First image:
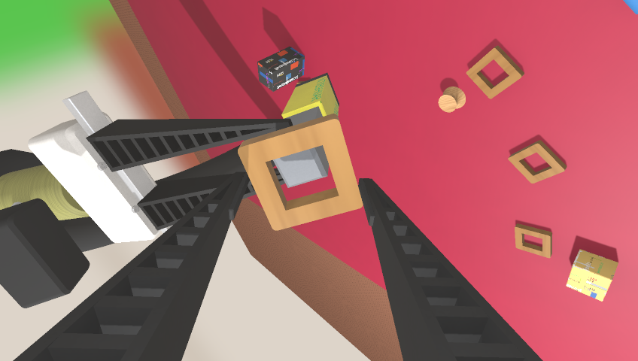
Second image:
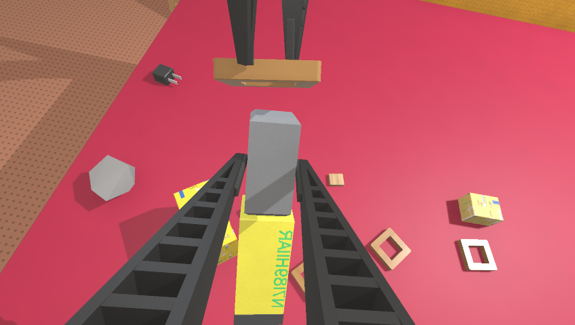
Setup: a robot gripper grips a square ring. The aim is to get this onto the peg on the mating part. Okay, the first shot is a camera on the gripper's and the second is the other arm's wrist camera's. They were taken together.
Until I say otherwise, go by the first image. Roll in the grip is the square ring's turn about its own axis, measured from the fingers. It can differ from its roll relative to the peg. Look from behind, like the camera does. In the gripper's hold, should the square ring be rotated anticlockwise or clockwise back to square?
It should be rotated clockwise by 21 degrees.

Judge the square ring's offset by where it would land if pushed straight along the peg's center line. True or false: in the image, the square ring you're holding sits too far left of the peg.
False

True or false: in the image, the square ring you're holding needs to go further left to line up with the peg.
True

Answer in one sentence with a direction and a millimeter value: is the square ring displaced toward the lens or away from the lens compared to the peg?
It is displaced 6 mm toward the lens.

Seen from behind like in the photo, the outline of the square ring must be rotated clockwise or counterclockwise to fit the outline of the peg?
counterclockwise

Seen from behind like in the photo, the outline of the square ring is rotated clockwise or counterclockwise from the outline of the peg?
clockwise

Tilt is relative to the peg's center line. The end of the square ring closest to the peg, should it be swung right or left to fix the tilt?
It should be swung right.

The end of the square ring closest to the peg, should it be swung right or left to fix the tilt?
It should be swung right.

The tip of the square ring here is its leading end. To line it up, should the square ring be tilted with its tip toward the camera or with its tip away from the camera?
Tilt it 8° with its tip toward the camera.

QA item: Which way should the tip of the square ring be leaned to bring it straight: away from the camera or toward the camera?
The tip should be leaned 8° toward the camera.
